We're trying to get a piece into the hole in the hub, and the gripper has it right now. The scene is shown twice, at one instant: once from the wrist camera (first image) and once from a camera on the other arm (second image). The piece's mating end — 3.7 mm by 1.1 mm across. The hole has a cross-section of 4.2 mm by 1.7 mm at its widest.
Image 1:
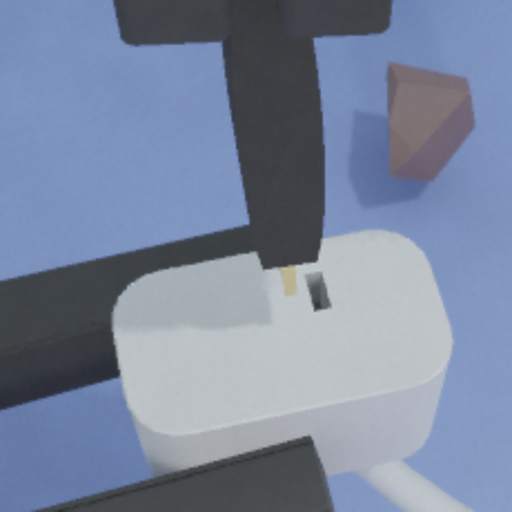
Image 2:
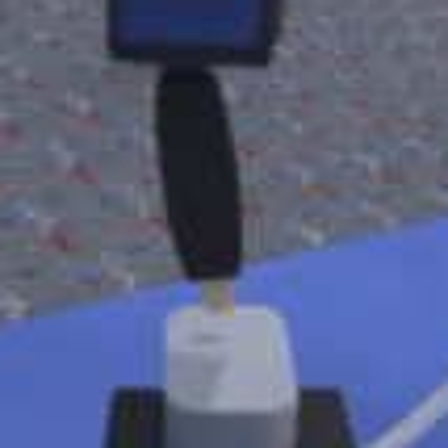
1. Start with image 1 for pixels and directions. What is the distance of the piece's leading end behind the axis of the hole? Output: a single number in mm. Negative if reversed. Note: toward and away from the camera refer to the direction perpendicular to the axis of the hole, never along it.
-2.6
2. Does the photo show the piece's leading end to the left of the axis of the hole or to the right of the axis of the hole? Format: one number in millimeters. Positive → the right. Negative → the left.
-2.7
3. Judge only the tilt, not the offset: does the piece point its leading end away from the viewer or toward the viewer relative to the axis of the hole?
Toward
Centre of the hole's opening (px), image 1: (317, 290)
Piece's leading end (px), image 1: (288, 280)
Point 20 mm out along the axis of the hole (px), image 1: (321, 158)
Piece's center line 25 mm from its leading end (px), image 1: (267, 50)
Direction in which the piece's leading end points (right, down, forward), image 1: [0.06, 0.57, 0.82]
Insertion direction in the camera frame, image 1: [0.01, 0.44, 0.90]
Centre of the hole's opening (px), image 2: (205, 339)
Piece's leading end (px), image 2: (220, 311)
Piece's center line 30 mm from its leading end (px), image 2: (188, 96)
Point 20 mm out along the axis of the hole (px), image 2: (207, 206)
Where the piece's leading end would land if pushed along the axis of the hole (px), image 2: (219, 350)
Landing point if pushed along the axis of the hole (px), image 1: (288, 314)
